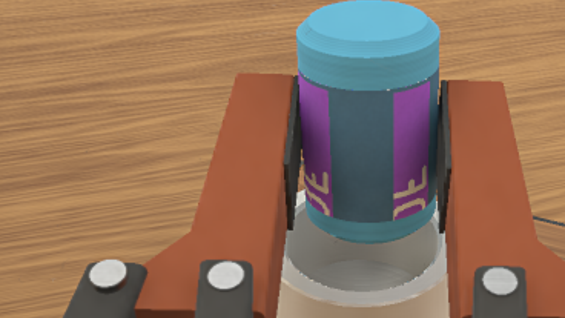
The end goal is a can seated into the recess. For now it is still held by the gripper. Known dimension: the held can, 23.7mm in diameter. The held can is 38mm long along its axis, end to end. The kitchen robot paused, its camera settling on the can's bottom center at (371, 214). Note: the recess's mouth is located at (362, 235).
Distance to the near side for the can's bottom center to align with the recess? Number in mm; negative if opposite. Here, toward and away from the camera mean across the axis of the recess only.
0
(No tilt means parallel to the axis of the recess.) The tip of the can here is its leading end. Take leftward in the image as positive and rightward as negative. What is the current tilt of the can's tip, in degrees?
-2°
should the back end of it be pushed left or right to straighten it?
right
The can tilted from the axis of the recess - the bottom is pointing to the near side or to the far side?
Near side
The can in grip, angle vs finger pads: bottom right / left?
Right
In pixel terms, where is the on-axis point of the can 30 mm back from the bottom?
(368, 62)
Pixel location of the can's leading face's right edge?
(424, 213)
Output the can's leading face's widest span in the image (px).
107 px
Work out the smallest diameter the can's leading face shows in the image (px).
56 px
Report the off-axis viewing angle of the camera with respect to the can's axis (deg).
58 degrees
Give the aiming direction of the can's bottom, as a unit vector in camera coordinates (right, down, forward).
[-0.01, 0.88, 0.47]
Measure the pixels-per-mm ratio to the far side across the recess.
3.5
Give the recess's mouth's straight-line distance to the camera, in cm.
17.4 cm
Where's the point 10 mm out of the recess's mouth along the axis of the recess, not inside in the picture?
(362, 192)
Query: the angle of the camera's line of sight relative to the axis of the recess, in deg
50 degrees
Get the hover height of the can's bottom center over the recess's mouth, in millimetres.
5 mm
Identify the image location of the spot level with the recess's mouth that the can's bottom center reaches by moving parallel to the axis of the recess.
(370, 234)
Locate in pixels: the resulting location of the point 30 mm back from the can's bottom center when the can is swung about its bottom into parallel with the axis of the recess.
(375, 72)
